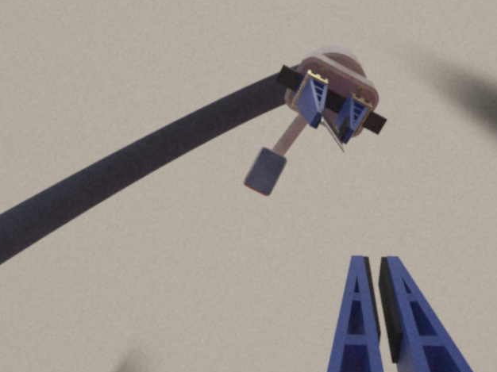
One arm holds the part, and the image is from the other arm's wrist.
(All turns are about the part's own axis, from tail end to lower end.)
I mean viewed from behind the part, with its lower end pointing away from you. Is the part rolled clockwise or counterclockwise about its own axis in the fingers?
counterclockwise

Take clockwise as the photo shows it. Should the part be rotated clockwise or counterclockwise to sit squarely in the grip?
counterclockwise

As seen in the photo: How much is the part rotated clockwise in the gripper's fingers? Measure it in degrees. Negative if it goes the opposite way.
+29
